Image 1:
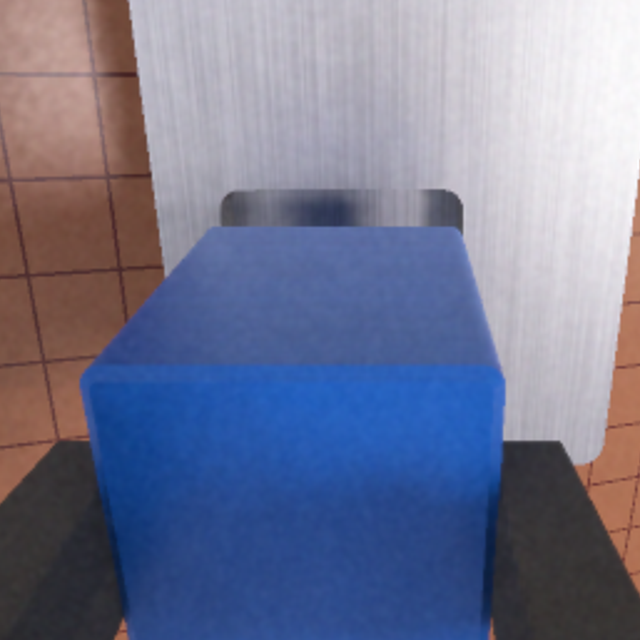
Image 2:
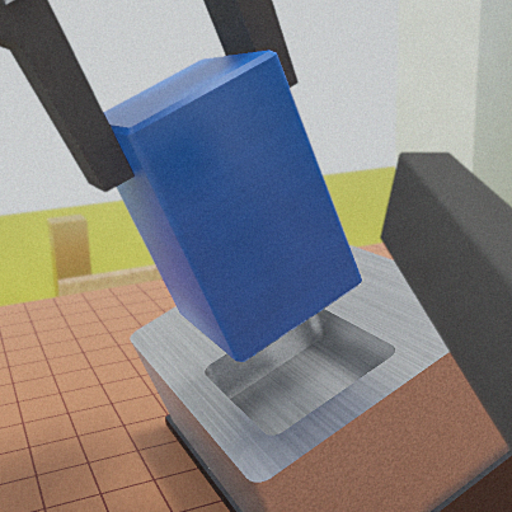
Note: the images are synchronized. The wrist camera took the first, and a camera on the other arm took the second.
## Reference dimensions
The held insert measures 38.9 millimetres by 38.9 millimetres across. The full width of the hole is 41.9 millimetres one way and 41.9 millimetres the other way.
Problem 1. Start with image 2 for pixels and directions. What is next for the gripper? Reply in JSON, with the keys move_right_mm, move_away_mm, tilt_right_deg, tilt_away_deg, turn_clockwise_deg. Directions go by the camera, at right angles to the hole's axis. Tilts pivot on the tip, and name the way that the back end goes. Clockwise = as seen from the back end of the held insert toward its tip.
{"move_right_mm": 0.3, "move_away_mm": 0.1, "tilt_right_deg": 1, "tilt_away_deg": 0, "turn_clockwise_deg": 0}

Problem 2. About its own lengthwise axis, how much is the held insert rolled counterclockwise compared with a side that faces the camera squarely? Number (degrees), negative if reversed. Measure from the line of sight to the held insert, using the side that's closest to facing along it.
19.8
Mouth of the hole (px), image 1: (344, 312)
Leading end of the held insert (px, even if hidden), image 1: (337, 350)
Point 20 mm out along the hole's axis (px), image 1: (340, 347)
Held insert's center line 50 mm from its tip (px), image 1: (312, 494)
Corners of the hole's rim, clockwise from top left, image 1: (217, 189), (464, 189), (456, 418), (239, 419)
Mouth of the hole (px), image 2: (292, 360)
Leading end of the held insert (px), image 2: (265, 300)
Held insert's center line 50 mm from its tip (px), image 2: (192, 137)
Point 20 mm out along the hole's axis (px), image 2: (268, 304)
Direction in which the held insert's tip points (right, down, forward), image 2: [0.42, 0.85, 0.32]
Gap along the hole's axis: 21.4 mm
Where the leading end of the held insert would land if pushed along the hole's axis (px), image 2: (291, 361)
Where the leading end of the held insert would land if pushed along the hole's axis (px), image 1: (343, 312)
